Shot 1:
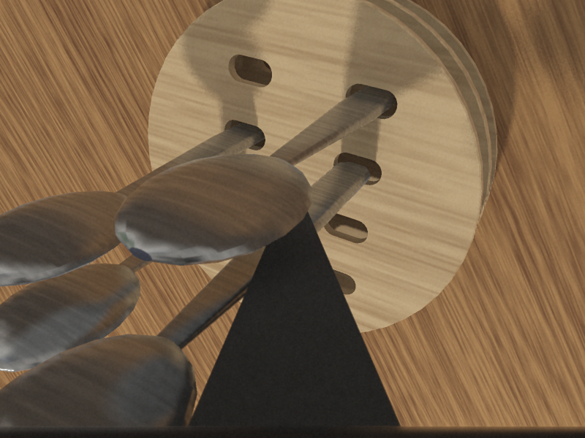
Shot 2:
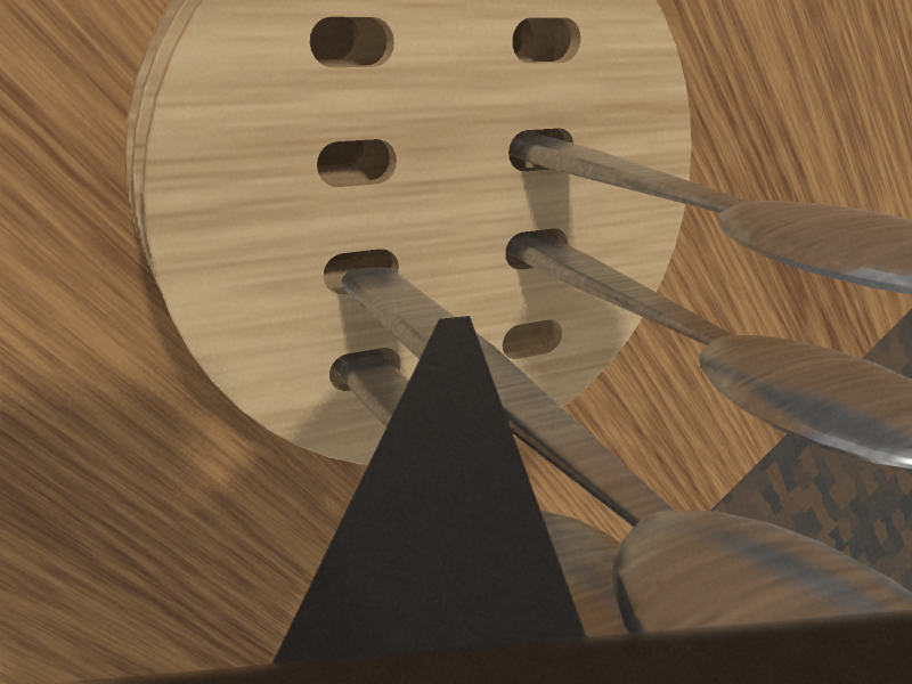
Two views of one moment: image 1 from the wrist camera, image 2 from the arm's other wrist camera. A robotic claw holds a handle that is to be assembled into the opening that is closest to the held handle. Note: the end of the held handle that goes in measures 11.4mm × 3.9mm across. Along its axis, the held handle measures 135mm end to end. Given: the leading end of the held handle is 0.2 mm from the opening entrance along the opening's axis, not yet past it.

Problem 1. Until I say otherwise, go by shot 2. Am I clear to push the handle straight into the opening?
Yes. It's lined up and straight, so guide it straight in.

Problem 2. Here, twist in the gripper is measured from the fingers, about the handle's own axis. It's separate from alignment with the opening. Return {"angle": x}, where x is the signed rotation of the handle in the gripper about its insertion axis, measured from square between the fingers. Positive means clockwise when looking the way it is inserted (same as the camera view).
{"angle": 8}

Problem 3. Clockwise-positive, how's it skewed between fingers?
+8°

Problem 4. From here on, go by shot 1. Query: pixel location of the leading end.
(357, 167)

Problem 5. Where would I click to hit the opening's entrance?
(357, 168)

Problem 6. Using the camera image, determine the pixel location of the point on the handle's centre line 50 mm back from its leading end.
(285, 234)

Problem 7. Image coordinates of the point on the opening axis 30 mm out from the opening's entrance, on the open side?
(319, 204)

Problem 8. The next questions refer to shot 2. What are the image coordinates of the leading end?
(362, 273)

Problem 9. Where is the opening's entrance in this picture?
(361, 271)

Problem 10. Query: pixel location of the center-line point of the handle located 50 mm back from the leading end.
(472, 365)

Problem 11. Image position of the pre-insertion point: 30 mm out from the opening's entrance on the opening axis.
(419, 320)

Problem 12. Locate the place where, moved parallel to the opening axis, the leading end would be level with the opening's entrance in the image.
(361, 273)

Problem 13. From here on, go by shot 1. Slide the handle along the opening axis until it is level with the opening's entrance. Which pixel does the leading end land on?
(357, 167)

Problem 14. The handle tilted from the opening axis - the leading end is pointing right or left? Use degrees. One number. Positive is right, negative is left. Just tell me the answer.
0
